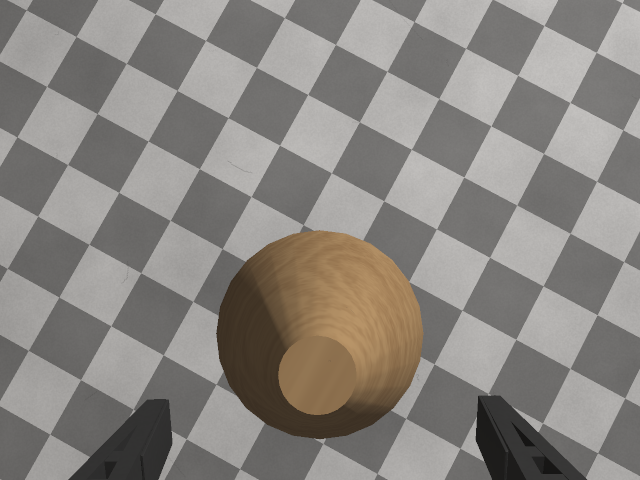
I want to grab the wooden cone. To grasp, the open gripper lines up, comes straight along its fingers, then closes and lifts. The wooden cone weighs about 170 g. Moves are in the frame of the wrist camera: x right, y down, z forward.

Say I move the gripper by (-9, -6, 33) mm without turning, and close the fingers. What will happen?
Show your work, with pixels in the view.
Open fingertips: (165, 366) and (412, 363)
Their height above the table: 81 mm
Way in: clear.
The fingers overlap it by 36 mm from their tips.
Width at the pads: 38 mm
Once gripped, the pads press on it about 15° from head-on.
Weight: about 170 g
Center of mass: (319, 340)
The pads can hold that.
Answer: It's held firmly, and lifts cleanly.
